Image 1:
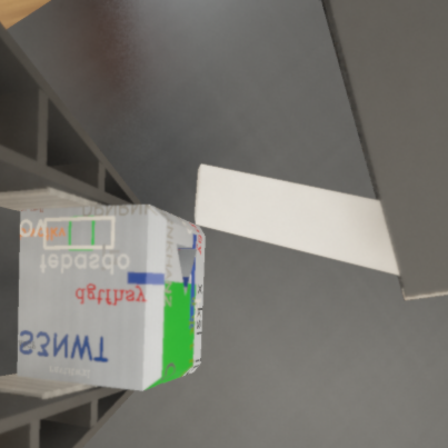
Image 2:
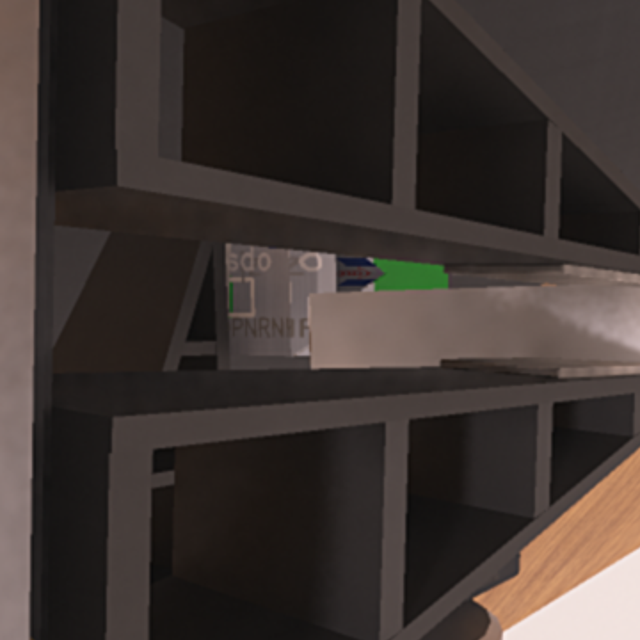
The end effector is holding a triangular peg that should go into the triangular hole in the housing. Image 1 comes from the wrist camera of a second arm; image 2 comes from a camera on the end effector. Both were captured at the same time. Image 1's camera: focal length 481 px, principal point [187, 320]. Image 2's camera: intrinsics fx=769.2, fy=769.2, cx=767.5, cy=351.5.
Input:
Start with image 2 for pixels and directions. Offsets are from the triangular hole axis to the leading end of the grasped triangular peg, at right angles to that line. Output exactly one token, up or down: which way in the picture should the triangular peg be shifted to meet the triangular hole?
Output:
up
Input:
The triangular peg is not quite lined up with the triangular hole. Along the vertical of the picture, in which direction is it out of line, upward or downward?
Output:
Downward
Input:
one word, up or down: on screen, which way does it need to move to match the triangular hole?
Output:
up
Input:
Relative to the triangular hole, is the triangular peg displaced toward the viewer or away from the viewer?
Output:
Toward the viewer
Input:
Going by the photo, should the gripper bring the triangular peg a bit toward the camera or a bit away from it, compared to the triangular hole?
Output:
A bit away from the camera, 12 mm.
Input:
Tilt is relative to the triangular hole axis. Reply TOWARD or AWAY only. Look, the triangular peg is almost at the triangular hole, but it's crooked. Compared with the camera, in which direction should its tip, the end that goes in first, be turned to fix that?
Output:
AWAY
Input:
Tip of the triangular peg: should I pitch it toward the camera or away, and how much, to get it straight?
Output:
Away, 14°
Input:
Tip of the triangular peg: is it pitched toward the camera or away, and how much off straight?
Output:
Toward, 14°
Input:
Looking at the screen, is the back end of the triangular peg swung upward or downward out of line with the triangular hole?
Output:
upward
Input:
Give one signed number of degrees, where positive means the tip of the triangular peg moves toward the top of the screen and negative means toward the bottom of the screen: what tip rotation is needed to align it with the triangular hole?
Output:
2
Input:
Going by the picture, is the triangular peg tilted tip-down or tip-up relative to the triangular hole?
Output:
tip-down
